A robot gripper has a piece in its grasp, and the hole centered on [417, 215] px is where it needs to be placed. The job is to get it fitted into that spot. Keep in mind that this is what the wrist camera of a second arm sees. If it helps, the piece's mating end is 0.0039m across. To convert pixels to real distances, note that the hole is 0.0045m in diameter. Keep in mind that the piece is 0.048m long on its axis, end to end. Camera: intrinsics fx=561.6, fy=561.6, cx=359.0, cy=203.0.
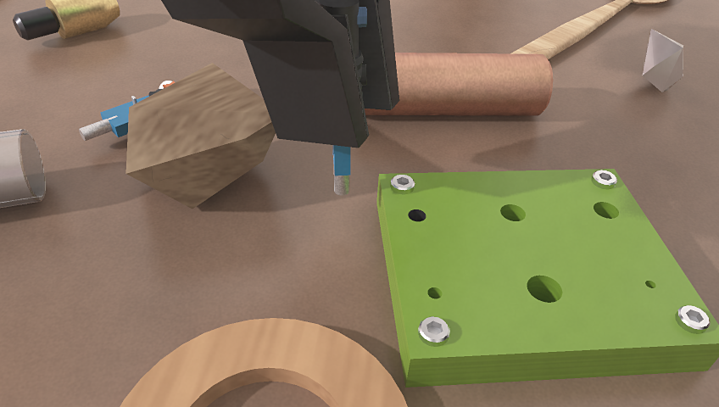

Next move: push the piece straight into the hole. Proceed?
Not yet. Swing the piece's top 2° right and 5° to the near side, pivoting on its bottom. Move the piece 19 mm right and 6 mm to the near side. Then guide it straight in.
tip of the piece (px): (341, 191)
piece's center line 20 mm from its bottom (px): (340, 121)
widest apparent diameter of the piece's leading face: 15 px
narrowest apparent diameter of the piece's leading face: 9 px
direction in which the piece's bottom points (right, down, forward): [-0.01, 0.80, 0.60]
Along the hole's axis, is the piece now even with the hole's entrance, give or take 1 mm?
yes
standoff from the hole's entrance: 0 mm
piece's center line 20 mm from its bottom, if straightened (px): (343, 125)
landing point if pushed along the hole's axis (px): (341, 192)
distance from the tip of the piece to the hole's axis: 20 mm
